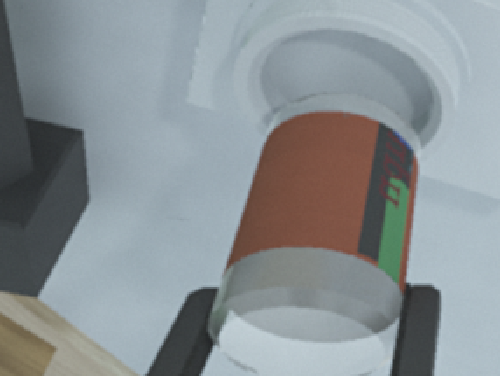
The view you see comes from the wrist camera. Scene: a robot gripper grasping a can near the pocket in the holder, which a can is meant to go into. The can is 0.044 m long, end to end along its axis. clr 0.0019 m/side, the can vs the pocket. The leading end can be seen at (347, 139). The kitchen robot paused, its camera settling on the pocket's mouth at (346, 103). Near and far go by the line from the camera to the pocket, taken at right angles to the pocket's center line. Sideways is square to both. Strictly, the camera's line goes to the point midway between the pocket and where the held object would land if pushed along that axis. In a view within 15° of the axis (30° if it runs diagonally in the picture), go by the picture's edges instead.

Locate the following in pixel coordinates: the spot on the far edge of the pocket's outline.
(332, 155)
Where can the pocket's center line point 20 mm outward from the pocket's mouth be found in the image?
(323, 185)
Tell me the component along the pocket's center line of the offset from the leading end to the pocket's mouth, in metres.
0.0031 m
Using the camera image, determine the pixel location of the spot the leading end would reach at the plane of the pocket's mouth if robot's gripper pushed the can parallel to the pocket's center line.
(350, 127)
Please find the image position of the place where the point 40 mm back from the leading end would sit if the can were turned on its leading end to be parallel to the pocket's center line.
(297, 328)
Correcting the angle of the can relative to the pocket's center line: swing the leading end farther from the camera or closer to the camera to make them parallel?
closer
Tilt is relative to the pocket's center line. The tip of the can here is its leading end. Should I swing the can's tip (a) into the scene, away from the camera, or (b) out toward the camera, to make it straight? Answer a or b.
b
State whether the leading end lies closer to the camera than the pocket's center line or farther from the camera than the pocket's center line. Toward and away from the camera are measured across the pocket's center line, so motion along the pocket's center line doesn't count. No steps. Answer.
farther
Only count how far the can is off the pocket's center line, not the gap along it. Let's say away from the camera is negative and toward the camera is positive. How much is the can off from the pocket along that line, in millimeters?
-6.4 mm
